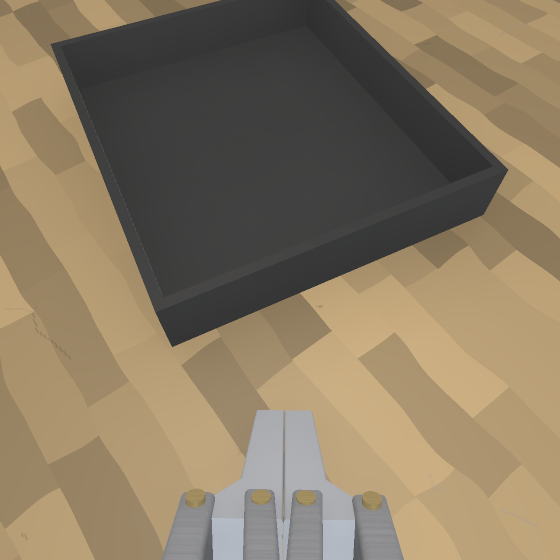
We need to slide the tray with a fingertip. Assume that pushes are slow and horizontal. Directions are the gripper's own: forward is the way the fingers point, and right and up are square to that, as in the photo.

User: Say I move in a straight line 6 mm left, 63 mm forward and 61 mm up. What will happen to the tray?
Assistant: It slides along with almost no turn.

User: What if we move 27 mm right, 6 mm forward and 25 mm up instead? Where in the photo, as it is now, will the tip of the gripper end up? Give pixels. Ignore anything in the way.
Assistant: (368, 350)

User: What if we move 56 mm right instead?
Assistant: (457, 429)
